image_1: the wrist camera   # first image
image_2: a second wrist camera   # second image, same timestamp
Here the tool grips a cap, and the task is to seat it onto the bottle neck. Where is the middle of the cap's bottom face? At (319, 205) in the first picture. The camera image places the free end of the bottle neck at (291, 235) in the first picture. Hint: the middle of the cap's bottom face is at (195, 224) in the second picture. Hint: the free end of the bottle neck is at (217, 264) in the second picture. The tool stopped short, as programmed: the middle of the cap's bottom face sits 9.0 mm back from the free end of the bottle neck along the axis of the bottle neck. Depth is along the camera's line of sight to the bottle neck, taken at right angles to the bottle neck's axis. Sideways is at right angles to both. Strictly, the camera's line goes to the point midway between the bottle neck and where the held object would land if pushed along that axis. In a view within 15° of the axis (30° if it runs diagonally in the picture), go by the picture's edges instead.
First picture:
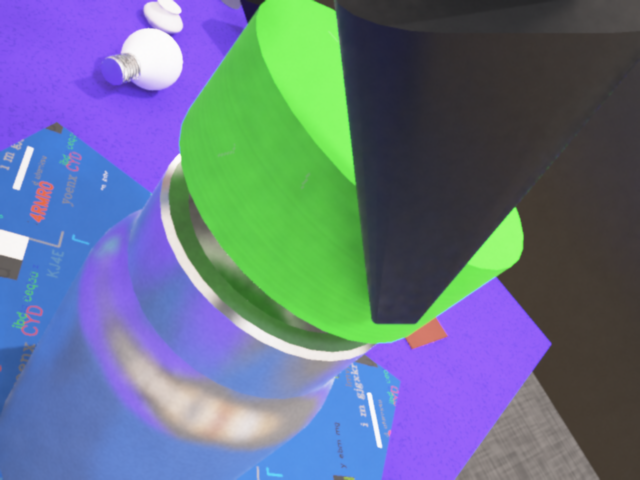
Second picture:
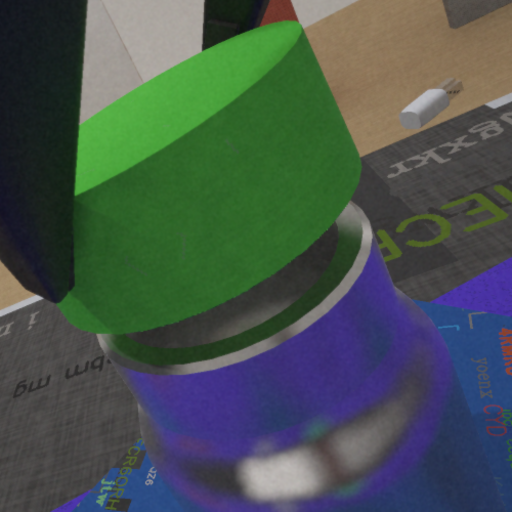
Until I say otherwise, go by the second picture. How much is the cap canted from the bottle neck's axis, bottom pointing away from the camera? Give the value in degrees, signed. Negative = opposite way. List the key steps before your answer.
If it were straight, the cap would be seen about 65° from end-on
It's seen about 67° from end-on
Its tail end leans 67 - 65 = 2° further from the camera, so its bottom points nearer to the camera
So: -2

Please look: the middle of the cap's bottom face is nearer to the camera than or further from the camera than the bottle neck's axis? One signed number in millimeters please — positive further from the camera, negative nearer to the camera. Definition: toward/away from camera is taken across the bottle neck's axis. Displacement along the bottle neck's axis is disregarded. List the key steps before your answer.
The second picture: bottom at (195, 224), bottle neck at (217, 264)
The first picture: bottom at (319, 205), bottle neck at (291, 235)
Let g be the gap along the axis, d the offset away from the second picture's camera, and s the offset to the right in the second picture
s ≈ -0.1 mm
In the second picture it looks 7.8 mm out along the axis: 0.87 g + 0.49 d = 7.8
In the first picture it looks 0.0 mm across the axis (right is positive): 0.89 d - 0.45 s = 0.0
Solving: g = 9.0 mm, d = -0.1 mm
So: -0.1

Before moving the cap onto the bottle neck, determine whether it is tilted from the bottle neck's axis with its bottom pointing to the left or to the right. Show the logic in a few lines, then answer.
Bottom at (195, 224)
20 mm back along its center line: (137, 125)
If it were straight, that would be at (142, 123)
The difference has a component of 5.4 px to the left
At about 6.31 px/mm, that's 5.4 / 6.31 = 0.9 mm
Its tail end leans asin(0.9 / 20) = 3° that way, so its bottom points to the right
So: Right

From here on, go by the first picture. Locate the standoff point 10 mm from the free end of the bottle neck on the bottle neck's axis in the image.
(322, 201)

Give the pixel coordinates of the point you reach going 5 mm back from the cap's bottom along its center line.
(336, 187)

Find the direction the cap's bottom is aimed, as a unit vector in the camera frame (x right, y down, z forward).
[-0.62, 0.57, 0.54]

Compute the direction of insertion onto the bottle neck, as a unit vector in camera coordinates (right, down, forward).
[-0.57, 0.60, 0.56]

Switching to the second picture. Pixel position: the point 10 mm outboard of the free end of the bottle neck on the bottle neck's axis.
(193, 219)

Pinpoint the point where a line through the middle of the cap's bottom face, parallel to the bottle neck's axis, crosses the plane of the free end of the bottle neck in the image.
(216, 264)

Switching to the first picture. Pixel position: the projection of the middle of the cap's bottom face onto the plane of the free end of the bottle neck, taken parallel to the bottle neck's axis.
(292, 235)
